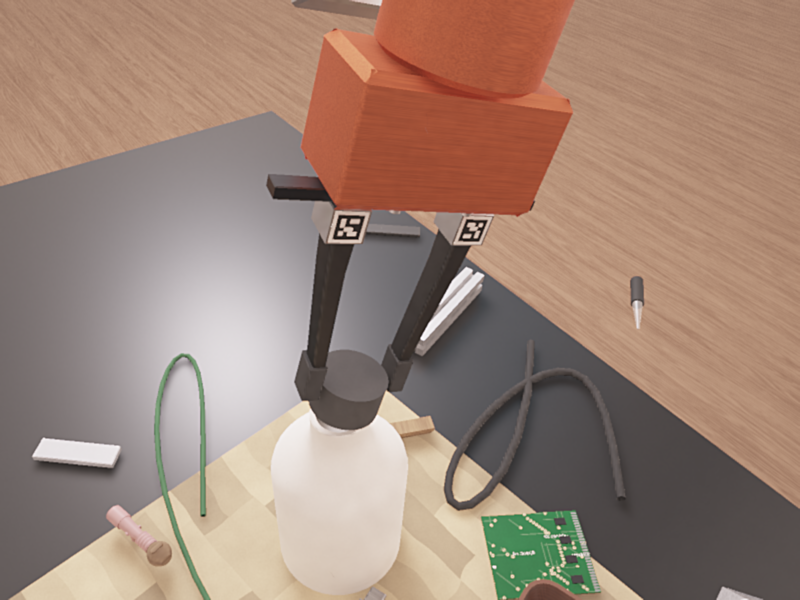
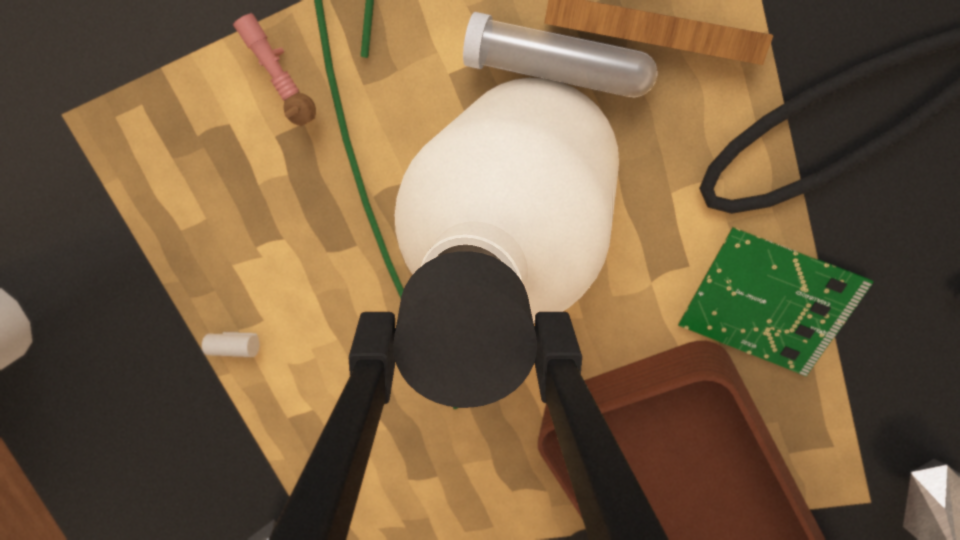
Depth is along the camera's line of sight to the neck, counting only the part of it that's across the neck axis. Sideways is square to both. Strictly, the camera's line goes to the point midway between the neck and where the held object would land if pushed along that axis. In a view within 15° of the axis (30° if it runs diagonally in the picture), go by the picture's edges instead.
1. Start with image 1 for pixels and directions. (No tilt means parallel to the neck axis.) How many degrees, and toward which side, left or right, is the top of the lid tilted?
13 degrees, right

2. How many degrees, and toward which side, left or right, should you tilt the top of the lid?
13 degrees, left

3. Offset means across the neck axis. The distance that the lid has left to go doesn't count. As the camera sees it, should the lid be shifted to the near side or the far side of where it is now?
the far side

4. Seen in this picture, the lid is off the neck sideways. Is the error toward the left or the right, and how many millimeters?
Toward the right, 2.1 mm

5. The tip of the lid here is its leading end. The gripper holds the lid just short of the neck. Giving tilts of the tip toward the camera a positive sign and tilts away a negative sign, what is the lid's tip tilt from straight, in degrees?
+5°

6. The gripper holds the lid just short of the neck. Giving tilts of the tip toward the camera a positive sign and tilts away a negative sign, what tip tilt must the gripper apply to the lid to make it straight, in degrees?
-5°
